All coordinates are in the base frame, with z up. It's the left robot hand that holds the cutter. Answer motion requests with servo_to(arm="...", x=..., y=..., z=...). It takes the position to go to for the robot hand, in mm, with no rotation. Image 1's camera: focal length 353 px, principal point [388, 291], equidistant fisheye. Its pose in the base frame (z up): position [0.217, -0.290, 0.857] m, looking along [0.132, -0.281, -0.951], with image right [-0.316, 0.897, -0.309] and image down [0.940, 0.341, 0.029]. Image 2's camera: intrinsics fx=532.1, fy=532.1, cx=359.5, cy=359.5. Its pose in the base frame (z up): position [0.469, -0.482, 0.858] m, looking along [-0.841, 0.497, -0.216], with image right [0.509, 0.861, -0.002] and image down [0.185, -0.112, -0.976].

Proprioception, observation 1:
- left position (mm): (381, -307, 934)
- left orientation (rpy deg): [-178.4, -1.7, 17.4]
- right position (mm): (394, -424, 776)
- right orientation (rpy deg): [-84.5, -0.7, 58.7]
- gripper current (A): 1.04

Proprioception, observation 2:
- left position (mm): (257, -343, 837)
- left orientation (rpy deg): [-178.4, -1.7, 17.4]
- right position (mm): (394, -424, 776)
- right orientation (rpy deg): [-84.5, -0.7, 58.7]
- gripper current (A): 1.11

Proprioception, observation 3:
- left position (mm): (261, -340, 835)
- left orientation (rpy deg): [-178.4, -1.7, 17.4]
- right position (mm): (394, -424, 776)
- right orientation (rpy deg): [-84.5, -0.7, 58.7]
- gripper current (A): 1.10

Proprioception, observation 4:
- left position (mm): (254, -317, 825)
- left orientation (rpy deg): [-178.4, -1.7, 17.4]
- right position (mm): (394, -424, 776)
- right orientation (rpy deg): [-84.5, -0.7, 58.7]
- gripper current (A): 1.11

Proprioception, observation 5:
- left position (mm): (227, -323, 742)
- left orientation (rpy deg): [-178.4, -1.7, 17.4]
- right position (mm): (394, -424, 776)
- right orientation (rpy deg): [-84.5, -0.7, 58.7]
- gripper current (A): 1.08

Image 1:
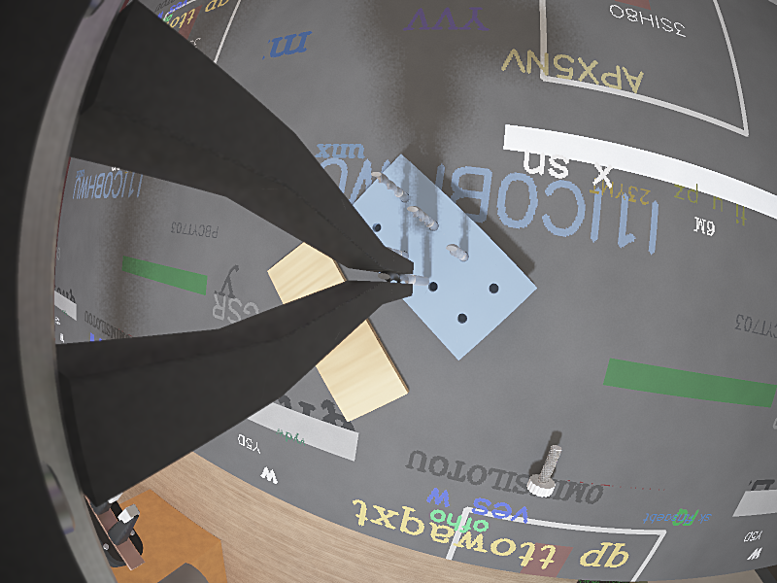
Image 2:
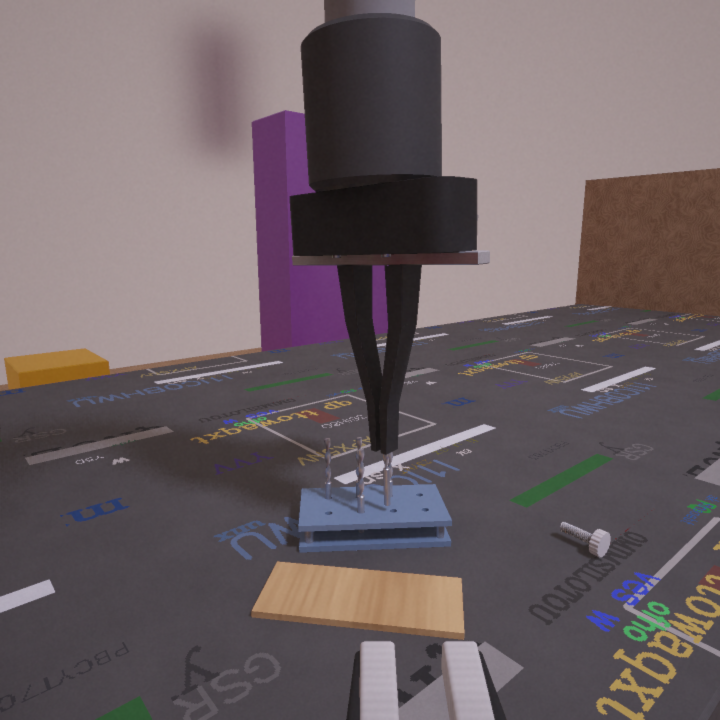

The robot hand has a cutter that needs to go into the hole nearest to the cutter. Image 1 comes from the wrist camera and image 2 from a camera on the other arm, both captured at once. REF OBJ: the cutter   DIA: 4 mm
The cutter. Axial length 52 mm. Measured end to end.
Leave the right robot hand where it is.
servo_to(arm="right", x=394, y=-424, z=776)
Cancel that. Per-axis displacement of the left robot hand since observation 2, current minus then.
(-30, 20, -95)
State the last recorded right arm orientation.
[-84.5, -0.7, 58.7]
